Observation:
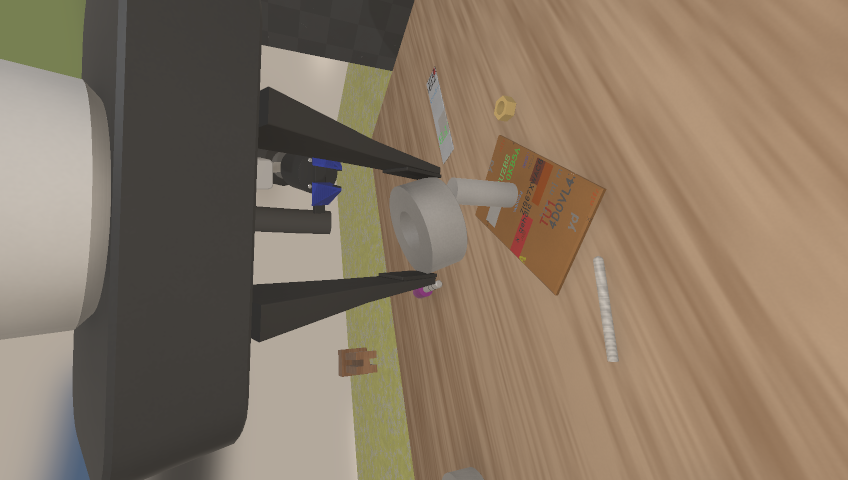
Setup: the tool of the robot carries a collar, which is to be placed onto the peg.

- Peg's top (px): (451, 190)
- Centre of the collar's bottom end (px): (442, 219)
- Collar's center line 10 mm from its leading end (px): (424, 225)
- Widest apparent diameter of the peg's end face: 27 px
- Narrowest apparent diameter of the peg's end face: 12 px
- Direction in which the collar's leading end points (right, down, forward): [0.88, -0.31, 0.37]
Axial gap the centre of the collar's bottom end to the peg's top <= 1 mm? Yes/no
No
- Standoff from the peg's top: 13.9 mm
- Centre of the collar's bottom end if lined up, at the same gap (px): (428, 189)
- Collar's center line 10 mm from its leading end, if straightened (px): (423, 219)
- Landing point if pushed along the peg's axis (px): (466, 220)
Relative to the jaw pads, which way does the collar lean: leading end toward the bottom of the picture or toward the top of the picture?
Up
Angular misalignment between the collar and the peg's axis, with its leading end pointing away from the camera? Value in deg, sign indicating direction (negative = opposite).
3
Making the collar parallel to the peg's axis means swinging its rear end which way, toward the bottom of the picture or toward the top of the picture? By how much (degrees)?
19 degrees up
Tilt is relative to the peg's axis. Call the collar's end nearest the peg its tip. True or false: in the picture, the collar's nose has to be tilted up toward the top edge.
False
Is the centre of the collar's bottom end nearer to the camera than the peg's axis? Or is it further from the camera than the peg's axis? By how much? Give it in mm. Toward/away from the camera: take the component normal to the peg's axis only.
19.4 mm nearer
